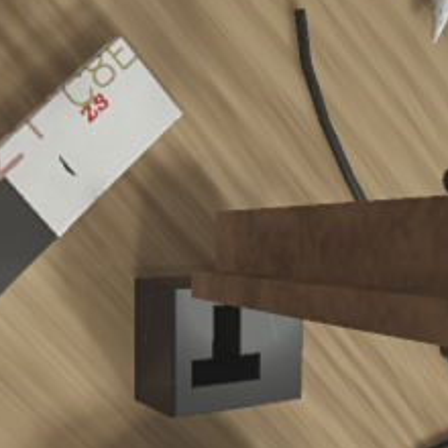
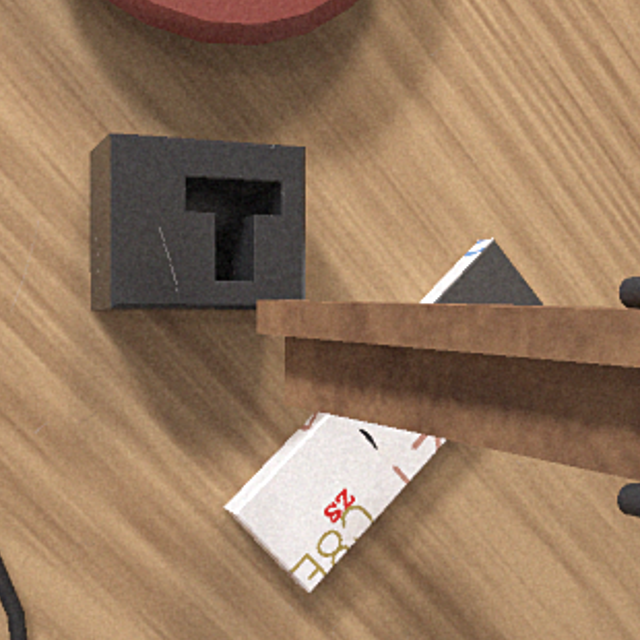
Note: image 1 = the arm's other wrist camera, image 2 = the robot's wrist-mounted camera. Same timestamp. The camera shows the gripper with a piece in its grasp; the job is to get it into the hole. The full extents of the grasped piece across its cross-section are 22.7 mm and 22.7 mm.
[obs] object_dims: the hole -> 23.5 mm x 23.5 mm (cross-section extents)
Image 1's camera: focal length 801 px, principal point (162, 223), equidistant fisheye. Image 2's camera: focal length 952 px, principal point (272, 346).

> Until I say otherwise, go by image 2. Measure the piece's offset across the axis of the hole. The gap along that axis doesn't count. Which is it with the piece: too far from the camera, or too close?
Too far from the camera, 6 mm.
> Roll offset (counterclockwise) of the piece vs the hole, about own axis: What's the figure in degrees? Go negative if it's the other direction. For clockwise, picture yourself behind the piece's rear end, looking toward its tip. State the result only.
0
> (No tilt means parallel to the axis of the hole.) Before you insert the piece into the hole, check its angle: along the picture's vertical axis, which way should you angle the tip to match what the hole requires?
Down
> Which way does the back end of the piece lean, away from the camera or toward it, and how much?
Away from the camera, 8 degrees.
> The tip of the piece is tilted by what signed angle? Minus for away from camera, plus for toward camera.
+8°
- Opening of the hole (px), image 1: (227, 344)
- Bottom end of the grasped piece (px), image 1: (229, 253)
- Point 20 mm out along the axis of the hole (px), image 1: (265, 355)
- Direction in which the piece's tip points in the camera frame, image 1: [-0.32, 0.01, 0.95]
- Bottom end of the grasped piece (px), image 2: (299, 352)
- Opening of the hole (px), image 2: (235, 230)
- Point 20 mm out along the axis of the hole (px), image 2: (266, 221)
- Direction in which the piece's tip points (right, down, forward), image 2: [-0.49, -0.05, 0.87]
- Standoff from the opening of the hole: 16 mm
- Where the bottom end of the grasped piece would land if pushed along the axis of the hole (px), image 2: (273, 350)
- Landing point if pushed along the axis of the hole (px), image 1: (199, 250)
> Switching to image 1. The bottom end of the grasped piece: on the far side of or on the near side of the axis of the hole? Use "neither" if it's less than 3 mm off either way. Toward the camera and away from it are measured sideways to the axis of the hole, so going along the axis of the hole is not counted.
Near side
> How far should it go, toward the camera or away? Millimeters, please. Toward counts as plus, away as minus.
-15 mm
